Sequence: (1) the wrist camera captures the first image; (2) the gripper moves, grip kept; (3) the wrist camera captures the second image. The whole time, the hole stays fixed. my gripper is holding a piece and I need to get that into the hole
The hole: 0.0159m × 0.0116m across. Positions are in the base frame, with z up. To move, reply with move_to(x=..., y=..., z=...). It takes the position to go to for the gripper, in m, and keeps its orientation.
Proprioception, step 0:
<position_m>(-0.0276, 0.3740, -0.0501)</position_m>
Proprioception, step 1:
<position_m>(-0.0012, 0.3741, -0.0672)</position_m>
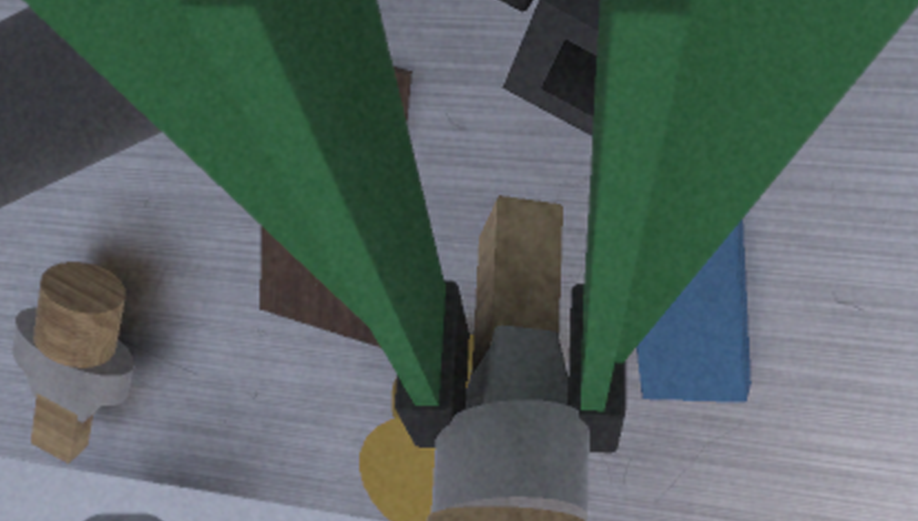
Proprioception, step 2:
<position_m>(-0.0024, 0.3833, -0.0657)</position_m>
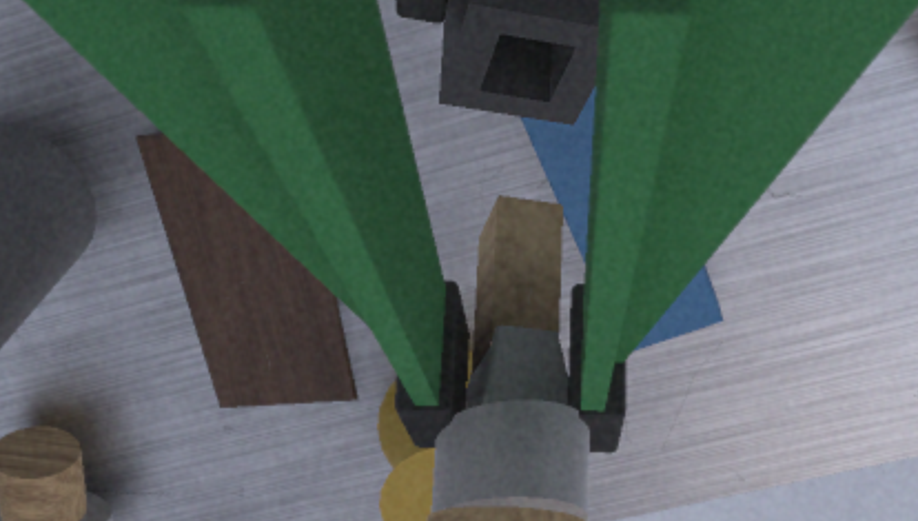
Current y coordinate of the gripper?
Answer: 0.3833

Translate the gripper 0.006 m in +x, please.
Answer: move_to(x=0.0036, y=0.3833, z=-0.0657)

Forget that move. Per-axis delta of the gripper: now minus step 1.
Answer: (-0.0012, 0.0092, 0.0015)
